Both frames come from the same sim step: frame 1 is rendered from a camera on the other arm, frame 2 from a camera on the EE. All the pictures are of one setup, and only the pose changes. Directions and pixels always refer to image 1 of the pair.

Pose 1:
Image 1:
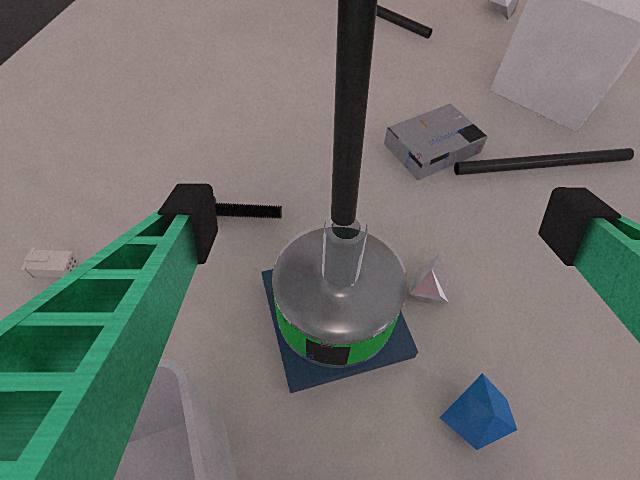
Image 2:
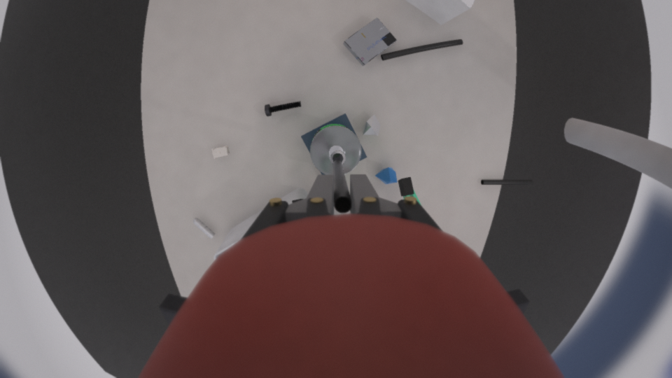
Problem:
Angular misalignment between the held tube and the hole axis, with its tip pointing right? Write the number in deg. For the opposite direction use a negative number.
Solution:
+1.7
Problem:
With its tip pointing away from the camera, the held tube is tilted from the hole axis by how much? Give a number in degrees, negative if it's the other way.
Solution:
-4.9
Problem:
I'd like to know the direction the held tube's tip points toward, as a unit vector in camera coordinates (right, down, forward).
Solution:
[-0.01, 0.63, 0.78]

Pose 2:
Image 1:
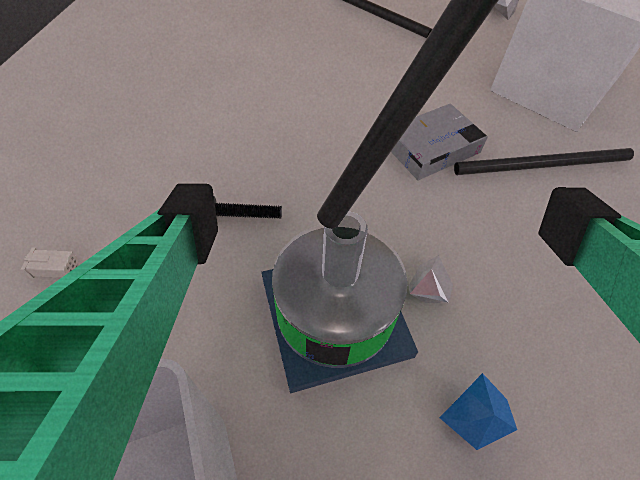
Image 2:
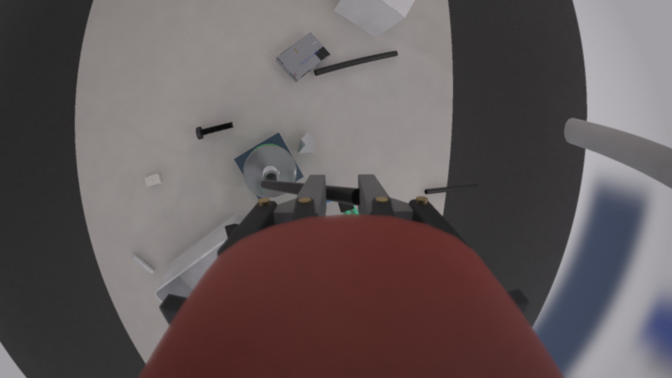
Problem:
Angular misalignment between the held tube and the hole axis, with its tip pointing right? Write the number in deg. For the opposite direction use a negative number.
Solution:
-21.1
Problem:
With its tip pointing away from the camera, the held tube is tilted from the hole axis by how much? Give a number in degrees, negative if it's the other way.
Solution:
-5.0
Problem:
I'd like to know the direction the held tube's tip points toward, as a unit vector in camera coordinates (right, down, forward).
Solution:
[-0.40, 0.55, 0.73]

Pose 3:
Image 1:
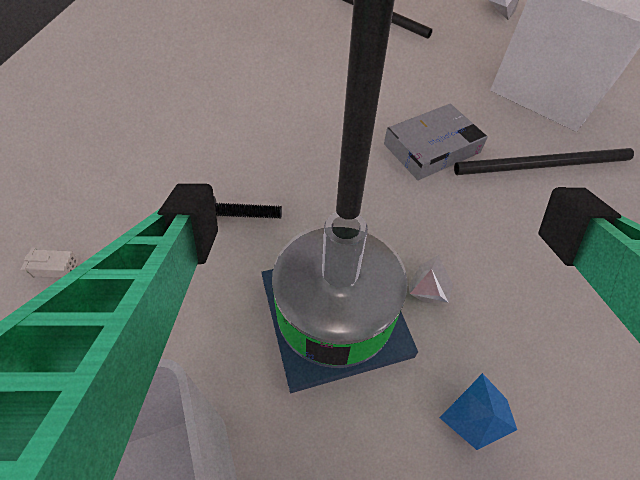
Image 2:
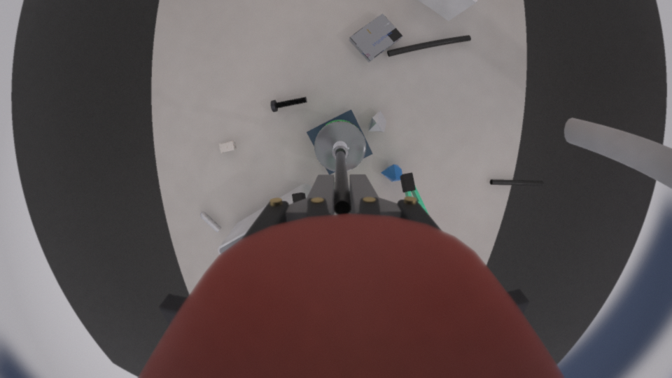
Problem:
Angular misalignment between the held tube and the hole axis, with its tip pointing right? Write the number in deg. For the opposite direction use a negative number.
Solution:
0.0
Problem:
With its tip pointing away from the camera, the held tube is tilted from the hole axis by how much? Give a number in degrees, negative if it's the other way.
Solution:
0.0
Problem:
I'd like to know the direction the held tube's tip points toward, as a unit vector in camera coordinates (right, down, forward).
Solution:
[-0.03, 0.55, 0.83]
